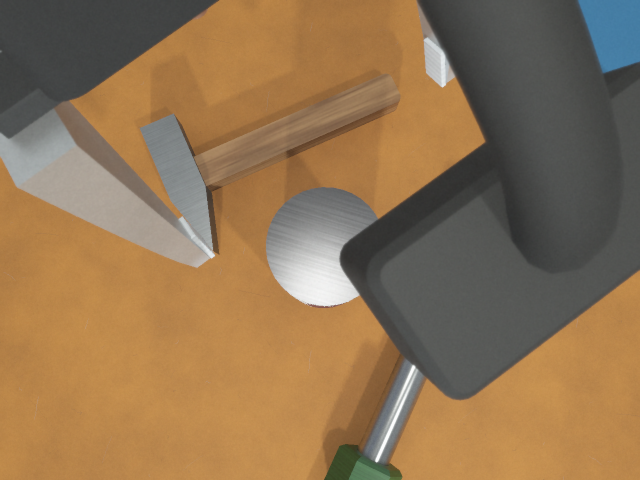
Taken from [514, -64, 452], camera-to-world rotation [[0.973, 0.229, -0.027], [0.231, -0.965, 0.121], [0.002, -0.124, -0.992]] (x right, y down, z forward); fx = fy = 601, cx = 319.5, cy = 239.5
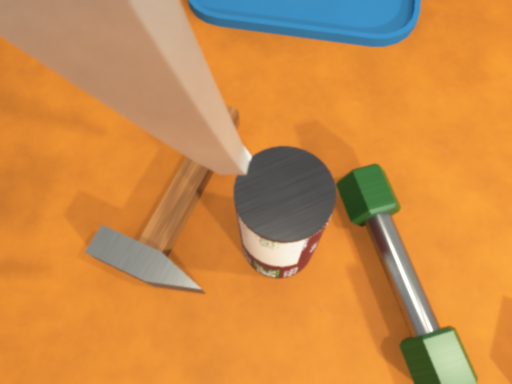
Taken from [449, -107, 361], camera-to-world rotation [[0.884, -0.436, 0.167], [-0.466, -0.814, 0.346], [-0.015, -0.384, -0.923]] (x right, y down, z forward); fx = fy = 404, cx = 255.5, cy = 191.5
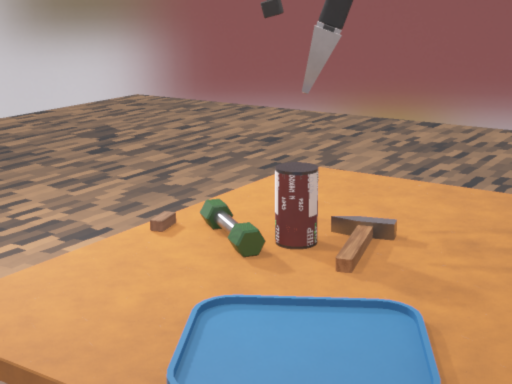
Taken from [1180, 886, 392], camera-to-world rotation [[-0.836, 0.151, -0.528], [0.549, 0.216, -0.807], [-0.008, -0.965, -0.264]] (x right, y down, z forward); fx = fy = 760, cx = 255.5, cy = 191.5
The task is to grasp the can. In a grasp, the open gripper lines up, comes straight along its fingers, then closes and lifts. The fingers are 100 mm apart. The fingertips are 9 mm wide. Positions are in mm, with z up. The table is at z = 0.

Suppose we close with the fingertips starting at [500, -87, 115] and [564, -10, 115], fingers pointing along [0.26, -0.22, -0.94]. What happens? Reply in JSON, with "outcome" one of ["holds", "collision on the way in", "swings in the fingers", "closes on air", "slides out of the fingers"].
{"outcome": "slides out of the fingers"}
